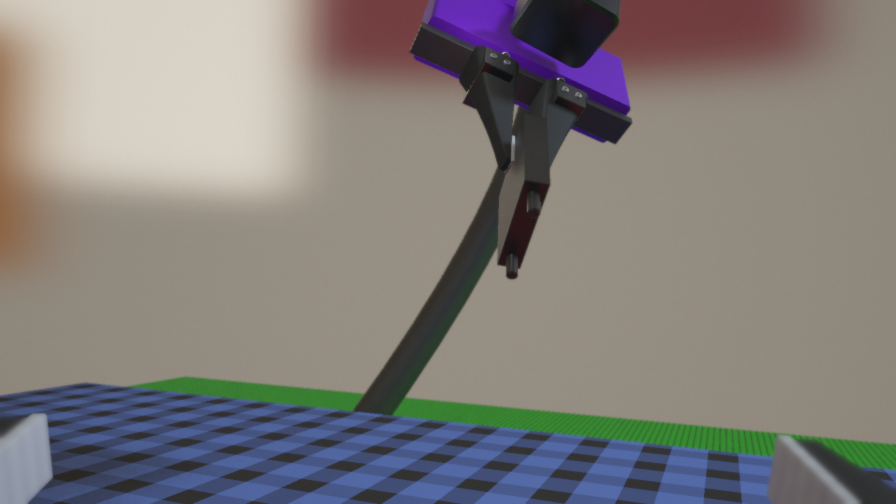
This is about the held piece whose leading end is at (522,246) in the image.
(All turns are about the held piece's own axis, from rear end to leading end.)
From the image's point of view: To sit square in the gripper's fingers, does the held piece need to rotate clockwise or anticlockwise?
Clockwise

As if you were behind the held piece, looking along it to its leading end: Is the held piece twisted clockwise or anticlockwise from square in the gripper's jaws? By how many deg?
Clockwise, 14°
